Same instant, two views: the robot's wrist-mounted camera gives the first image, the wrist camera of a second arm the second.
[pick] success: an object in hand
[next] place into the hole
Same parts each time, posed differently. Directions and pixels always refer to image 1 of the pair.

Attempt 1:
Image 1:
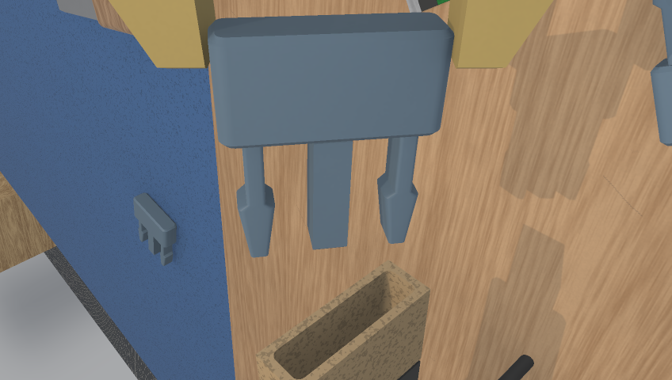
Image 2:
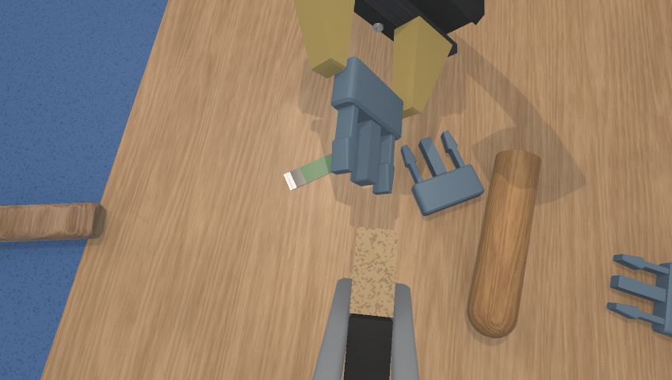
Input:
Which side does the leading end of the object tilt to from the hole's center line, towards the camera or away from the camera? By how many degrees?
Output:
Towards, 2°

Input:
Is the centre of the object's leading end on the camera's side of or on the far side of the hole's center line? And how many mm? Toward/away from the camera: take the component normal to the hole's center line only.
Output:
Far side, 5 mm

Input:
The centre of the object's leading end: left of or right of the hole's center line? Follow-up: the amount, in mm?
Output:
Left, 4 mm

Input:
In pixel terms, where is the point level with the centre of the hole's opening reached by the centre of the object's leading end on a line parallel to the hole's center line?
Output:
(328, 301)

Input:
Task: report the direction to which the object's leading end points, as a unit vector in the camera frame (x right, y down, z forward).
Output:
[-0.03, 0.82, 0.58]

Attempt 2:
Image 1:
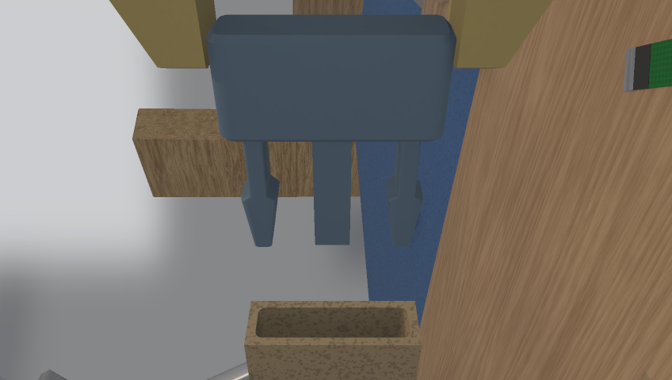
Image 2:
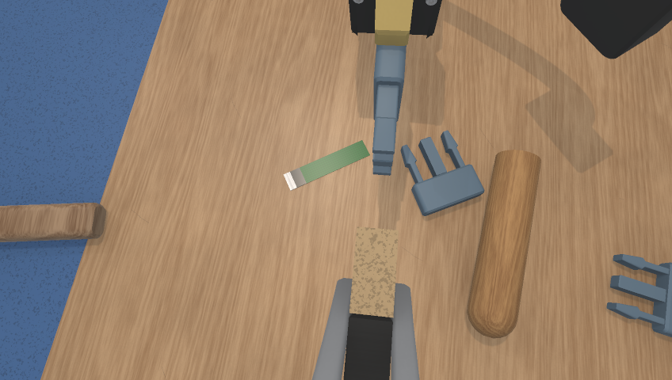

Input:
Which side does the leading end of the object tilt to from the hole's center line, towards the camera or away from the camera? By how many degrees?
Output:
0°

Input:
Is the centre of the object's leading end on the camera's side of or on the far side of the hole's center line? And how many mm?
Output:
0 mm

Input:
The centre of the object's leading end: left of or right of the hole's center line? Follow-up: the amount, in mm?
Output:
0 mm

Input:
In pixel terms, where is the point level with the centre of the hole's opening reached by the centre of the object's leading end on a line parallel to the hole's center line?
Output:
(332, 322)

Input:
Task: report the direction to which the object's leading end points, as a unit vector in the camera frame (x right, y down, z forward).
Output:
[0.00, 0.80, 0.60]

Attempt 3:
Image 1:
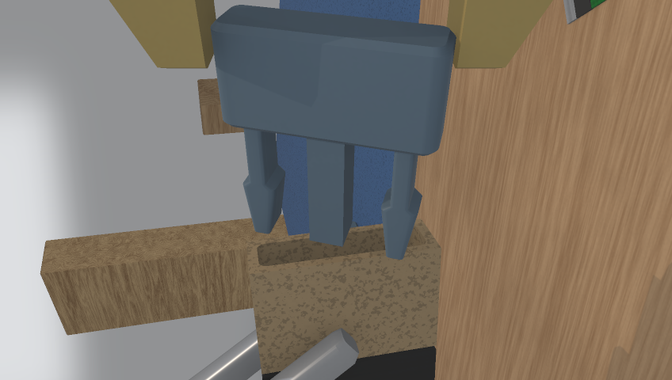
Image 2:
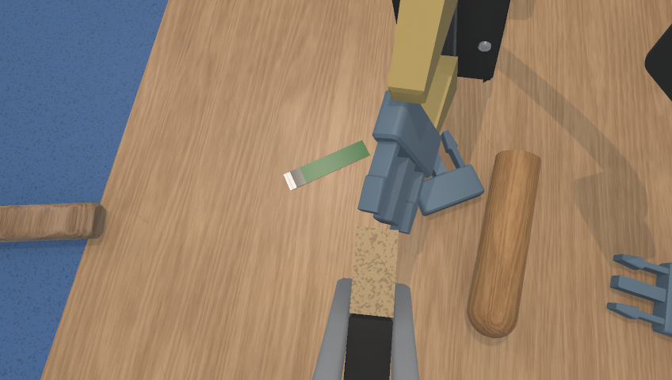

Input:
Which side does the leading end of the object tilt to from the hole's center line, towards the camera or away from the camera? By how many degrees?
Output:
Away, 12°

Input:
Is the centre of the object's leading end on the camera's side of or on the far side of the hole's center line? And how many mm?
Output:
Camera's side, 3 mm

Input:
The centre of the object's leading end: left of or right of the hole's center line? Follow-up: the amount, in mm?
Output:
Left, 2 mm

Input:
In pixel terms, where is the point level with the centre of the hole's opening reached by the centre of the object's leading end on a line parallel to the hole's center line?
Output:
(332, 252)

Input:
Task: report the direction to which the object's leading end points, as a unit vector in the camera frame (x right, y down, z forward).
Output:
[0.00, 0.79, 0.61]

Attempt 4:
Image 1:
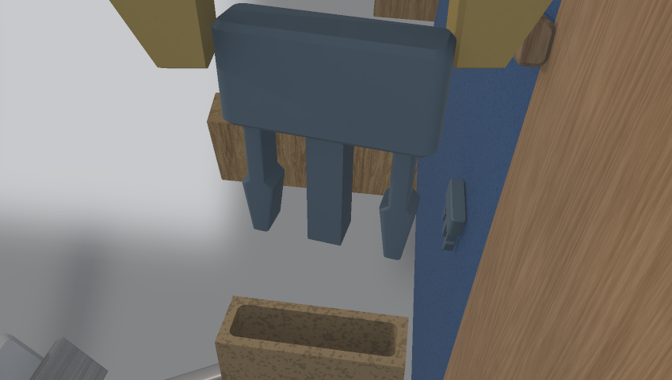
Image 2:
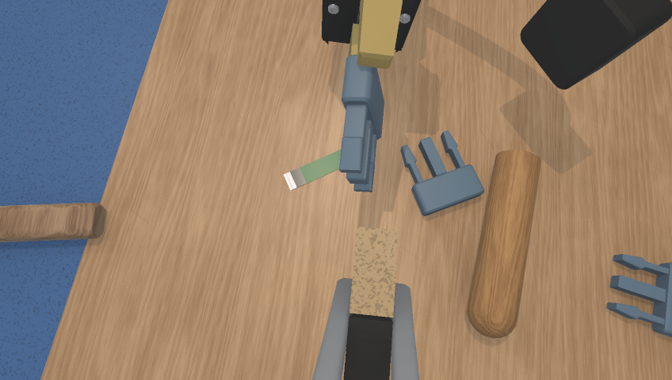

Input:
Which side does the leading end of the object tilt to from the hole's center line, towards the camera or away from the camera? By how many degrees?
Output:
Away, 1°

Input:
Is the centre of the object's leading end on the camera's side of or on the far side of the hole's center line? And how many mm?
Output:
Far side, 8 mm

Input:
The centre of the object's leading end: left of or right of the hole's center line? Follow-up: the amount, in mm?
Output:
Right, 3 mm

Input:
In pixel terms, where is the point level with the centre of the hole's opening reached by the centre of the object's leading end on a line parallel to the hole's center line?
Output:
(329, 298)

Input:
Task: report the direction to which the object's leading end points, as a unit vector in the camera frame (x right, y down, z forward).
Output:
[-0.02, 0.79, 0.61]

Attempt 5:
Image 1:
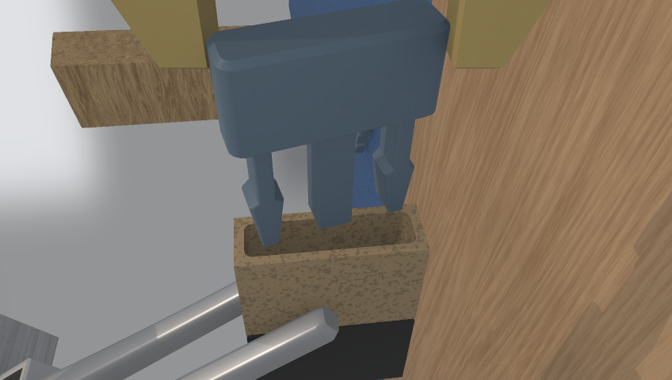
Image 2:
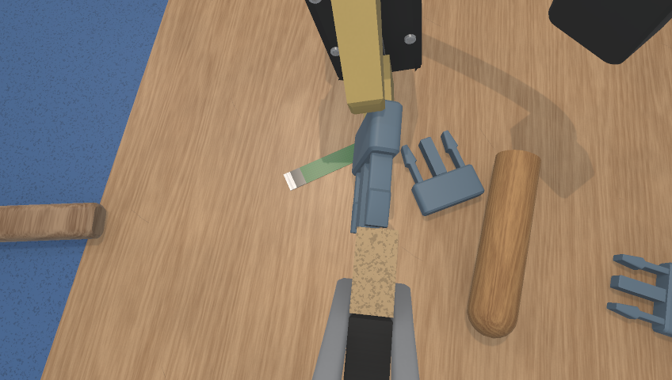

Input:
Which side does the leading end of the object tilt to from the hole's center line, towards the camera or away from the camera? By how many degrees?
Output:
0°

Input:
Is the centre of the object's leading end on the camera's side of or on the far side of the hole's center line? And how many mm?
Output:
Far side, 4 mm

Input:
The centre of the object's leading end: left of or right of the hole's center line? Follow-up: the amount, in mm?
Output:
0 mm

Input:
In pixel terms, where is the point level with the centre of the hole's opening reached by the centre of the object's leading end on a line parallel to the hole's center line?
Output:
(329, 219)

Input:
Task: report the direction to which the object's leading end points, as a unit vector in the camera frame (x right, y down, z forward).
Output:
[-0.02, 0.70, 0.71]
